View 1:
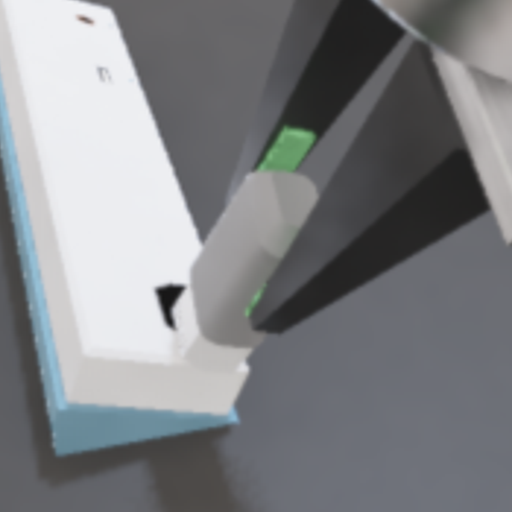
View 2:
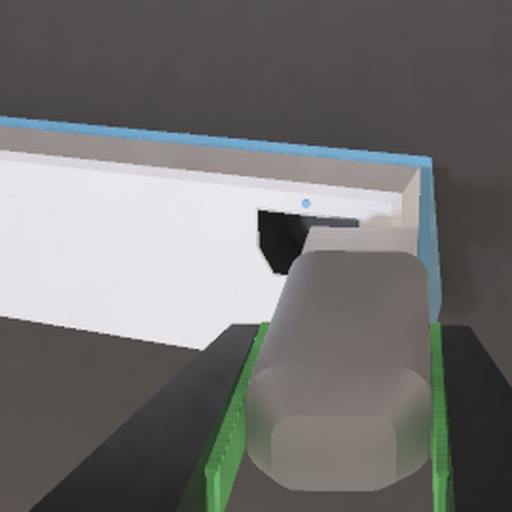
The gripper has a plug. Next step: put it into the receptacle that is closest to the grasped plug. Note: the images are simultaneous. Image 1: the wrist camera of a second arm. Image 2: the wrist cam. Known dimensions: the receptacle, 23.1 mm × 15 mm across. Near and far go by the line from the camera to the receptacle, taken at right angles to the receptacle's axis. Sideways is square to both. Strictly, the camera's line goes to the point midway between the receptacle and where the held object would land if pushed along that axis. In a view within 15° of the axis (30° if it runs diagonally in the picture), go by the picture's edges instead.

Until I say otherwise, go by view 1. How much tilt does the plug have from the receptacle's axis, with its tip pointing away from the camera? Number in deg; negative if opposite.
+12
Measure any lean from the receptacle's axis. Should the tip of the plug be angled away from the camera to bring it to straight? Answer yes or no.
no
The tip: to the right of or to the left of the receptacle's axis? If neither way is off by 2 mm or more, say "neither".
right
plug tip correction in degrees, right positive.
7
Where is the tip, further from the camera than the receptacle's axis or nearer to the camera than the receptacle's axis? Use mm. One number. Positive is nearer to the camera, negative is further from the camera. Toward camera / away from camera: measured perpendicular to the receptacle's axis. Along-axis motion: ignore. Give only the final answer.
+12
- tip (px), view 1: (201, 336)
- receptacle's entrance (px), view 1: (184, 309)
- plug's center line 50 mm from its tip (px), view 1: (287, 215)
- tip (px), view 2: (364, 258)
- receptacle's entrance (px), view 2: (306, 246)
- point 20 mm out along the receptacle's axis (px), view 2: (266, 293)
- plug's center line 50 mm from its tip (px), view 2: (338, 424)
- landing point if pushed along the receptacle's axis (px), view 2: (368, 252)
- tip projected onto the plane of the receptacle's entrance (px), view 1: (198, 344)
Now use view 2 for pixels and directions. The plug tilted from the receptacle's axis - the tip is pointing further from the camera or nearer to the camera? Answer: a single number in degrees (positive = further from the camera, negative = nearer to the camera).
+8
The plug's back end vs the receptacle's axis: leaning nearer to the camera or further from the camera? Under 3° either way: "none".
nearer
